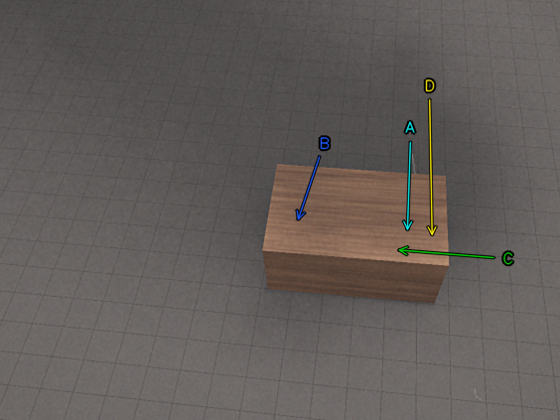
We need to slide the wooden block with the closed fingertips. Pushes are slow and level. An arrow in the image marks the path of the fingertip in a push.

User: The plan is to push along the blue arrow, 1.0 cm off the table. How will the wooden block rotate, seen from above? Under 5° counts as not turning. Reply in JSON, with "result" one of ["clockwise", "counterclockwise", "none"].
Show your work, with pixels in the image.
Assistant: The push goes from (319, 156) to (298, 219).
In the image, it goes mostly down.
The center of mass is at (355, 233). Projected to the push's height, it's at (354, 238).
The push's line passes left of the center of mass.
Pushing down, left of the center of mass, turns it counterclockwise.
Answer: {"result": "counterclockwise"}
